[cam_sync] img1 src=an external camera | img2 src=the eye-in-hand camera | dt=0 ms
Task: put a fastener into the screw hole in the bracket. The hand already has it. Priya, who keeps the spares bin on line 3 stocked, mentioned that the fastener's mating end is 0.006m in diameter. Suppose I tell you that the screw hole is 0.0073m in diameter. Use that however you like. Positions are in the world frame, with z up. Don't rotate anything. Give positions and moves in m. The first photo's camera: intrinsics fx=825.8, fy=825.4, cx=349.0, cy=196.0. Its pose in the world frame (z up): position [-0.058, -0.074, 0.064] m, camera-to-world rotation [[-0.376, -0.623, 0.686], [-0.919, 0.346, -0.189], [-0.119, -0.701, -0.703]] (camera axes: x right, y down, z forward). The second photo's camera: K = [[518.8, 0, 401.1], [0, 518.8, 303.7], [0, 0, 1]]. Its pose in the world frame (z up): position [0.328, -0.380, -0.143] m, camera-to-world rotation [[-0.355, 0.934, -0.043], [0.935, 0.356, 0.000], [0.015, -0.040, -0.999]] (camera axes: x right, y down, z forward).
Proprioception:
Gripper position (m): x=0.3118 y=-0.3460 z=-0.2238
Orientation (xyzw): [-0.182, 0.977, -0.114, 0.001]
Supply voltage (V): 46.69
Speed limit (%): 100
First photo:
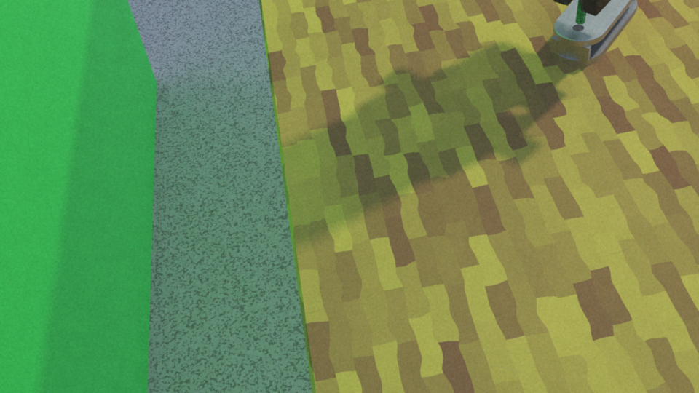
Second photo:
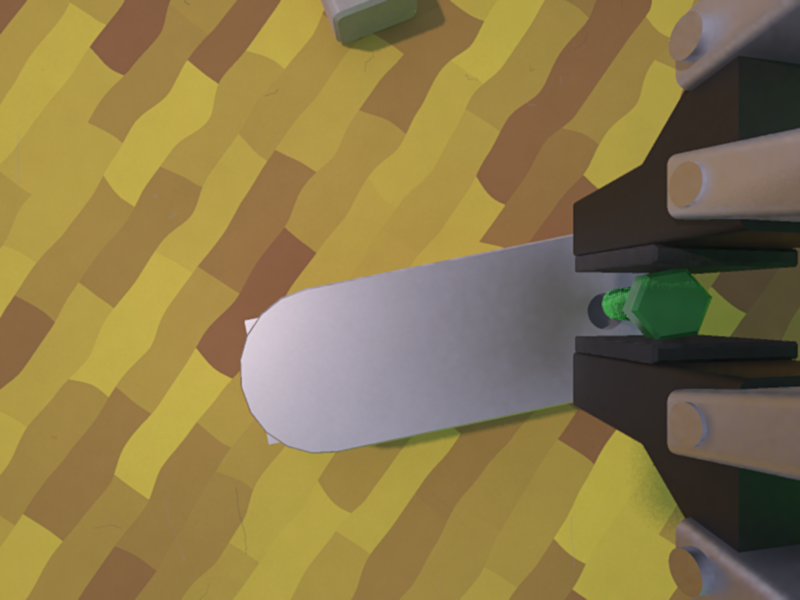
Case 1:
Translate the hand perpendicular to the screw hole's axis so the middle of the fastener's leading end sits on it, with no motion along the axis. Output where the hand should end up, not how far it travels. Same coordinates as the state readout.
x=0.3131 y=-0.3459 z=-0.2238

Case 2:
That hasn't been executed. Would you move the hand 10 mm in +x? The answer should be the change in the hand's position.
x=0.0100 y=0.0000 z=0.0000
